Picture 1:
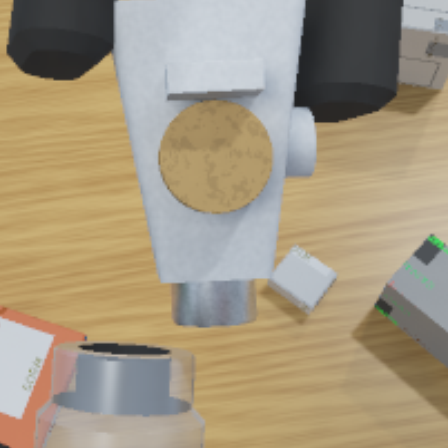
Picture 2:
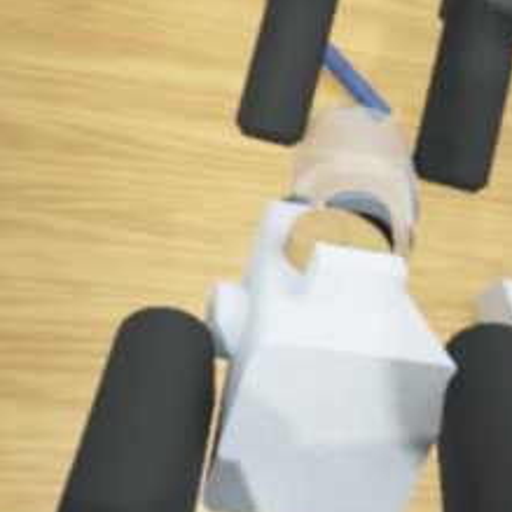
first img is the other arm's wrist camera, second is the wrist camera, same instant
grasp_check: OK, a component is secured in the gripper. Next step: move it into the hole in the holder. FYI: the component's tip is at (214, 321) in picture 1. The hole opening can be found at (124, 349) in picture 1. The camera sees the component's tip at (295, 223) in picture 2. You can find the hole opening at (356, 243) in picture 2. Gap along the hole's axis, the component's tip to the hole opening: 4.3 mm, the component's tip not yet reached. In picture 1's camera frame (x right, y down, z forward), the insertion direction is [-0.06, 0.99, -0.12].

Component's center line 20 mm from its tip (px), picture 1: (205, 151)
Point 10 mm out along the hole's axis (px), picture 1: (129, 266)
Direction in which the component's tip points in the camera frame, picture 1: [0.05, 1.00, -0.07]
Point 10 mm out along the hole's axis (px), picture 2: (359, 292)
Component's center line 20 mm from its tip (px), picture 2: (312, 328)
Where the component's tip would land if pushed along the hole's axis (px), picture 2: (296, 204)
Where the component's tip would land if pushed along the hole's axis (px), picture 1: (212, 358)
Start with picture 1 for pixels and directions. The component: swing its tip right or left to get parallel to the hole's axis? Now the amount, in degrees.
6.0° left
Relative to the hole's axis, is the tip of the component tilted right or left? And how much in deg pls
6.0° right
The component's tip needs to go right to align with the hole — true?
No
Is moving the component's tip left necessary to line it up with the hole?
Yes
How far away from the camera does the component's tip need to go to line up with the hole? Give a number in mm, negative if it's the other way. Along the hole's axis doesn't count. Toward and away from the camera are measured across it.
3.8
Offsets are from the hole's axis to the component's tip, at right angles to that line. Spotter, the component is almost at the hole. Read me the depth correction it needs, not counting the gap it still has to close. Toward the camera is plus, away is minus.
-3.8 mm
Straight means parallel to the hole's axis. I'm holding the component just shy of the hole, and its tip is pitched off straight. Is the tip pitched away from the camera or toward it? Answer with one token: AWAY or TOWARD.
AWAY
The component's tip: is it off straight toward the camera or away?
Away, by 3.0°.
